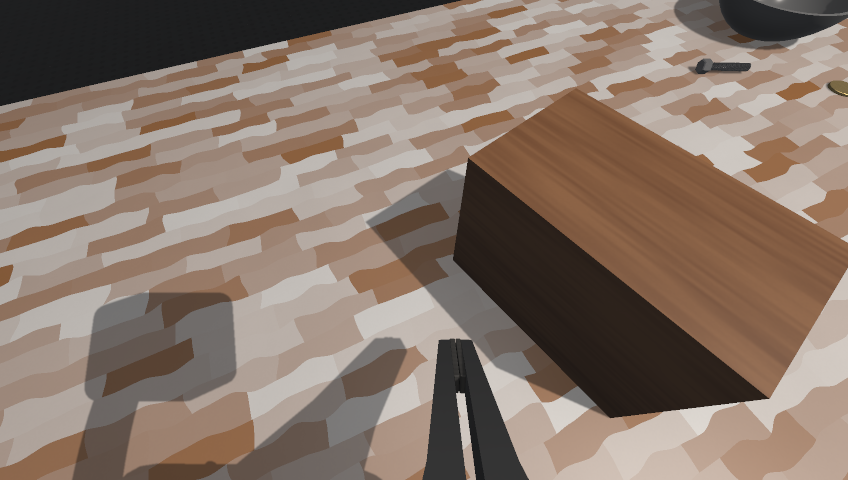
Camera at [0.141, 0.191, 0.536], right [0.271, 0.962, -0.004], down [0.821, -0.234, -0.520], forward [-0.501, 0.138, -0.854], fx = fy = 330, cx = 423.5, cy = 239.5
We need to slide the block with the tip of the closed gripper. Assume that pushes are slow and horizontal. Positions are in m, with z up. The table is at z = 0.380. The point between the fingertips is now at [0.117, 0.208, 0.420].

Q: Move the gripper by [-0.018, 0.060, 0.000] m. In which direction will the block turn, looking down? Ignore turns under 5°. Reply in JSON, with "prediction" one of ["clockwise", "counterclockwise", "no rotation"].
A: {"prediction": "no rotation"}
